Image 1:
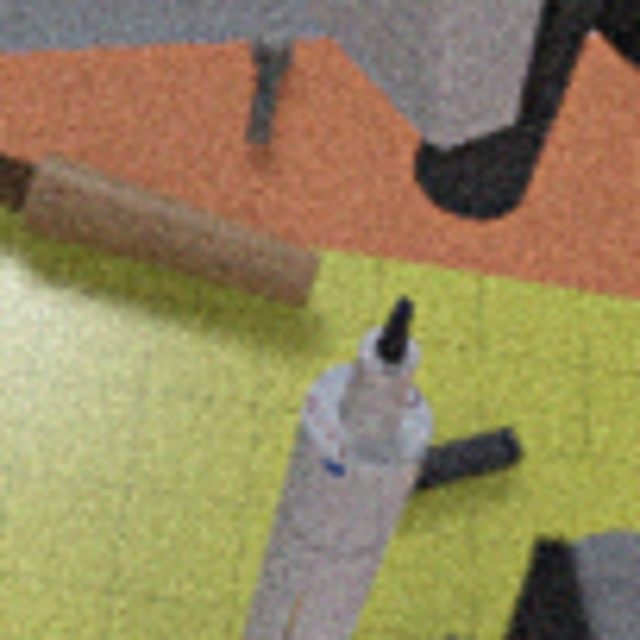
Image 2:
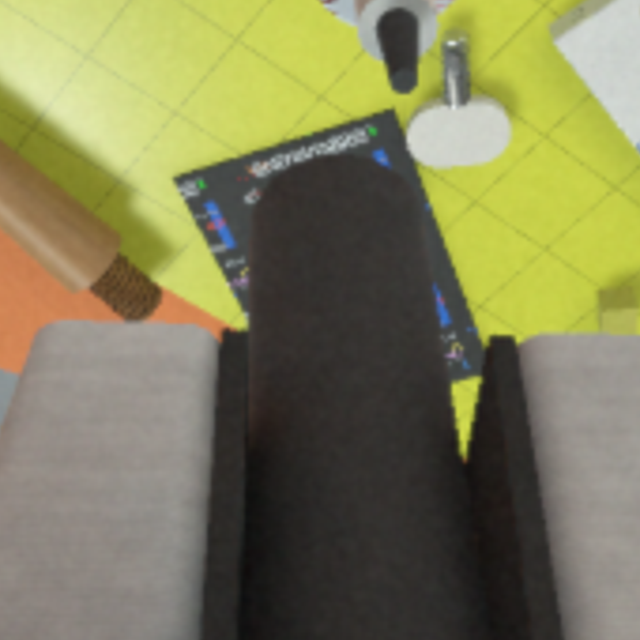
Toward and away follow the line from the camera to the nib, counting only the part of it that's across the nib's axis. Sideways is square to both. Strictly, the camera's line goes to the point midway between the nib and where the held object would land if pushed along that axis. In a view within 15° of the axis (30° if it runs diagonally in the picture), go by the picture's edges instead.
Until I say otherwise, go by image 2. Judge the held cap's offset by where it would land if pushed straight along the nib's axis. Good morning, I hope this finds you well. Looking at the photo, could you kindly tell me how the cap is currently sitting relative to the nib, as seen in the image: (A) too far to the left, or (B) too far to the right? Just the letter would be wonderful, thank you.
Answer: A
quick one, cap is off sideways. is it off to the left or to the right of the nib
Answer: to the left
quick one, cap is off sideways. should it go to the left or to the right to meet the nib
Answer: to the right
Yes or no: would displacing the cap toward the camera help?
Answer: Yes
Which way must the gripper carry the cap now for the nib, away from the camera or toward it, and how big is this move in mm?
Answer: Toward the camera, 1.0 mm.
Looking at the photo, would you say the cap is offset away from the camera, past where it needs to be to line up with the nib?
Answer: Yes
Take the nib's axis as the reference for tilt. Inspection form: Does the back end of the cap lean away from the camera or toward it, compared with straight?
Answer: The back end leans 2° toward the camera.
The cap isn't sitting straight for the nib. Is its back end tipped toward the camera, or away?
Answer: Toward
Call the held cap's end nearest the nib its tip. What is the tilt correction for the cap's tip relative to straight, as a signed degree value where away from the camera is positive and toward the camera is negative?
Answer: -2°
